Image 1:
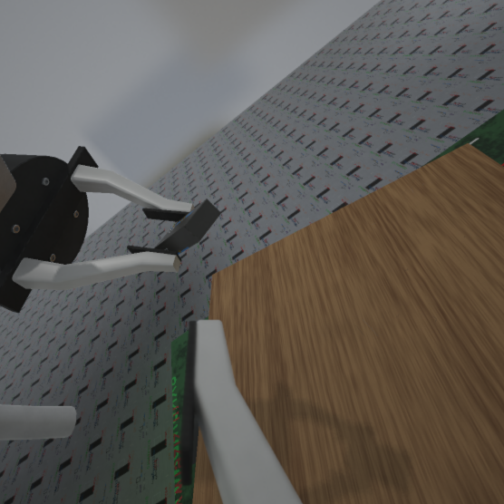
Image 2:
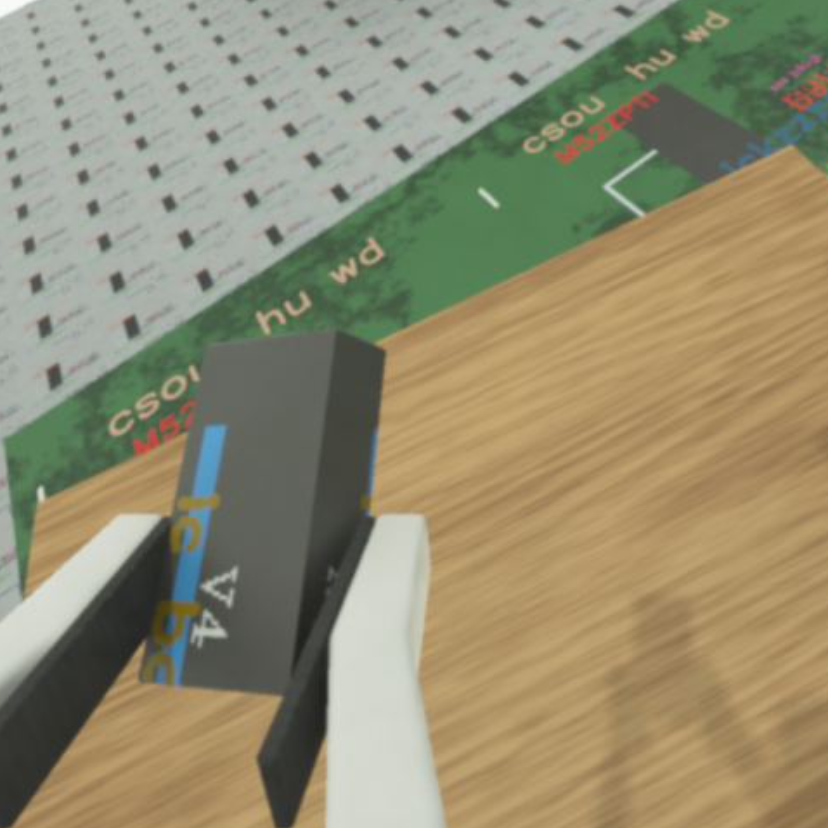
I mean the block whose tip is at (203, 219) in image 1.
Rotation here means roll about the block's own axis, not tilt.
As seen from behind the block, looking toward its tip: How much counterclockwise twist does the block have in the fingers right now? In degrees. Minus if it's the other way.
20
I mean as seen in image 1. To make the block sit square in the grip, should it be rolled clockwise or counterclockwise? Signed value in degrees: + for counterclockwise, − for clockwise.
20
